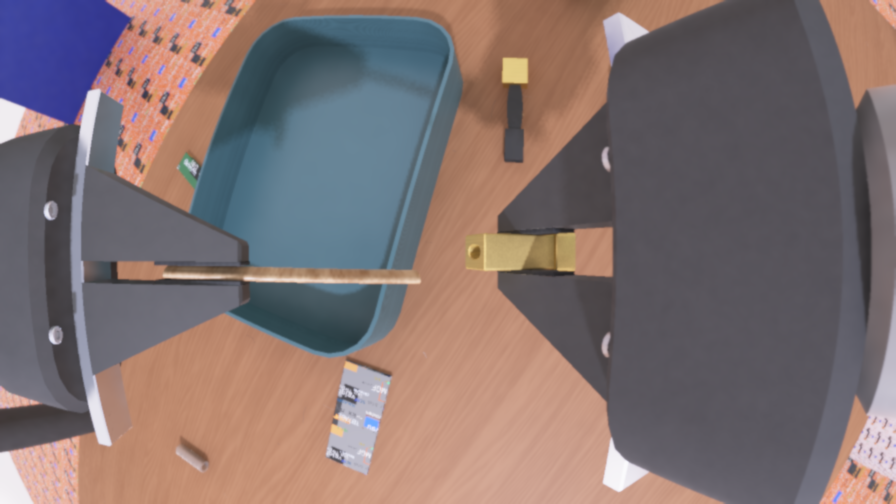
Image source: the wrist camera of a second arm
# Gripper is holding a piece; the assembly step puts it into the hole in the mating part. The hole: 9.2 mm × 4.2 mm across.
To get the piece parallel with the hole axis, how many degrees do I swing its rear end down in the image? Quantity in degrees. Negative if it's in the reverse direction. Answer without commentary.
1
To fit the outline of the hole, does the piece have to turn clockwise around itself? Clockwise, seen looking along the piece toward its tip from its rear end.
No
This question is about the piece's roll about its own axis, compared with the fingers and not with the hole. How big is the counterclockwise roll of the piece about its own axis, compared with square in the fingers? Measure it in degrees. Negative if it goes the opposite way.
-14
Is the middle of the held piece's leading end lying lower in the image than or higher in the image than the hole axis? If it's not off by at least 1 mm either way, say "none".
Lower
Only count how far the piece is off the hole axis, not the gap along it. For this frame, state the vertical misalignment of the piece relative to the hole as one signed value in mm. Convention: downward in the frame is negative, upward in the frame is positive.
-7 mm
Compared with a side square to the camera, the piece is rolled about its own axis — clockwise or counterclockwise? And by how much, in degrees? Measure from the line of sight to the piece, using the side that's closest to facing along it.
19° clockwise
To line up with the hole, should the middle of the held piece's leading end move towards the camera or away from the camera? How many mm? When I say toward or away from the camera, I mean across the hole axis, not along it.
0 mm
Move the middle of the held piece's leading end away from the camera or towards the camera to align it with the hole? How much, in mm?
0 mm
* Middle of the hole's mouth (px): (474, 252)
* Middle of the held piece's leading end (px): (417, 276)
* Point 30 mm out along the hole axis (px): (373, 252)
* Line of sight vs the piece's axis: 75°
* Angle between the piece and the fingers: 6°
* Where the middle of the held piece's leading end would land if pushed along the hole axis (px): (474, 275)
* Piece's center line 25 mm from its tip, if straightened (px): (330, 277)
